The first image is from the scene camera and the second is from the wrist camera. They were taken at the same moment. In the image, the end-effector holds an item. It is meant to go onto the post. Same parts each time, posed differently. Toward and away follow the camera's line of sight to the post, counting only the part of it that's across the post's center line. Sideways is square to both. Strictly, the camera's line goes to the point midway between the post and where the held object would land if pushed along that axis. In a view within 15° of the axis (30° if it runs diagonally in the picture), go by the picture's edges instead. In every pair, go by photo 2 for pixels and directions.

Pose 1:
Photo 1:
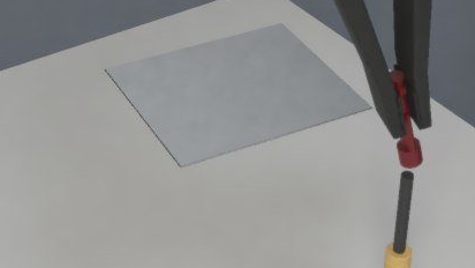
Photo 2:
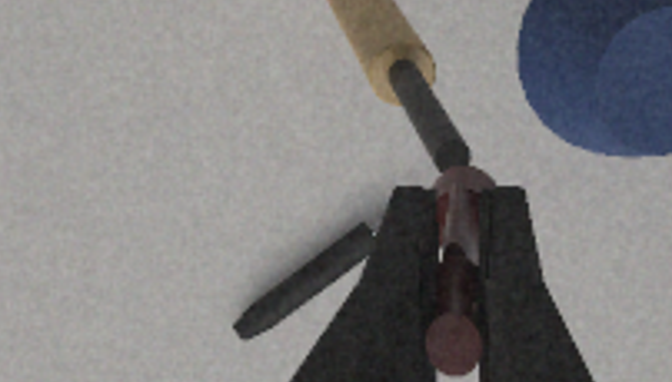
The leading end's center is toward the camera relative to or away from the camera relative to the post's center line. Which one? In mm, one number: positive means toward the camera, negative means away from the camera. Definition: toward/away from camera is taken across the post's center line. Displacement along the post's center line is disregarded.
-2
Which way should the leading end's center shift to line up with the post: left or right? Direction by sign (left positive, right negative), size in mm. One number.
-1
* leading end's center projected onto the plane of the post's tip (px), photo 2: (451, 174)
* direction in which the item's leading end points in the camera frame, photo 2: [0.00, -0.26, 0.97]

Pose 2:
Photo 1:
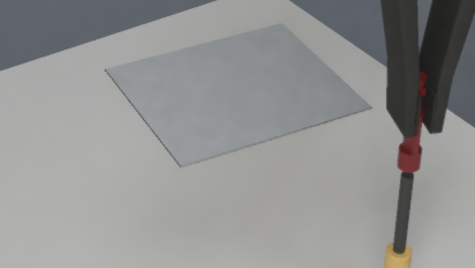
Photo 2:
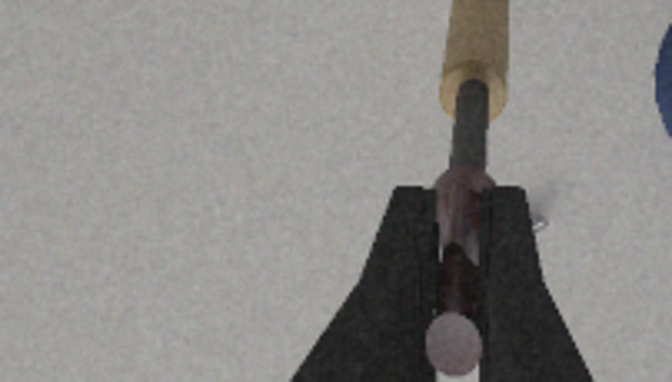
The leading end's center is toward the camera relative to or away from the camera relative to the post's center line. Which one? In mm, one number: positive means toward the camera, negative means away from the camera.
0
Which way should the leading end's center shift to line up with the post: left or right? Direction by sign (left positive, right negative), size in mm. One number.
0
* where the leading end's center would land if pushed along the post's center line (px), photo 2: (466, 185)
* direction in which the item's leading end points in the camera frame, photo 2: [0.00, -0.26, 0.97]

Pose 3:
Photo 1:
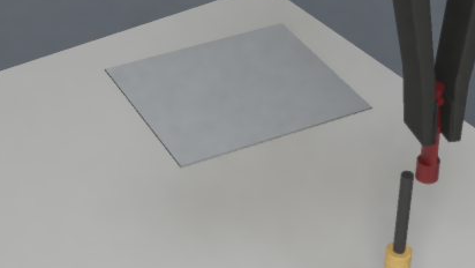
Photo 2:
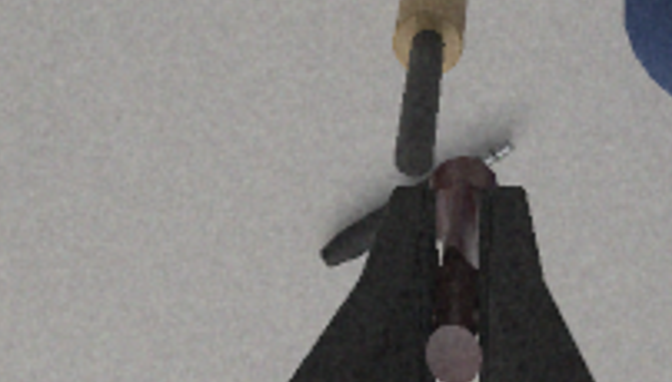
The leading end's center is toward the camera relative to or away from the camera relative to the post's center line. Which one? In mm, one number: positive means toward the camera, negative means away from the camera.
-4
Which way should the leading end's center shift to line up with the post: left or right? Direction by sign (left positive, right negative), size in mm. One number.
8
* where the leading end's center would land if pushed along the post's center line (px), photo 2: (463, 186)
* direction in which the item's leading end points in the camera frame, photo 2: [0.00, -0.32, 0.95]

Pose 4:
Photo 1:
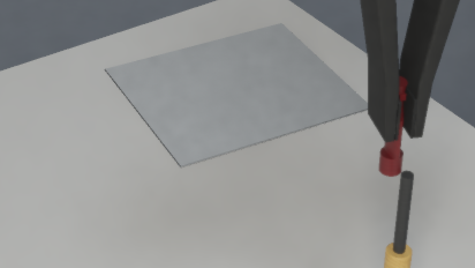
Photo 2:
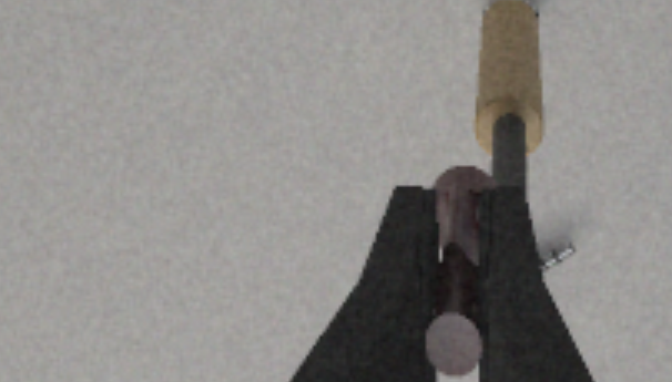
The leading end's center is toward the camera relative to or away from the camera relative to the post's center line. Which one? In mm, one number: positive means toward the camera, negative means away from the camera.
5
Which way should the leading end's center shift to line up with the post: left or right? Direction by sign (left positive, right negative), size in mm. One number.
-7
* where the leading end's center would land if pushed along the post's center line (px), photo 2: (465, 196)
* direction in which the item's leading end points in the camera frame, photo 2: [0.00, -0.26, 0.97]
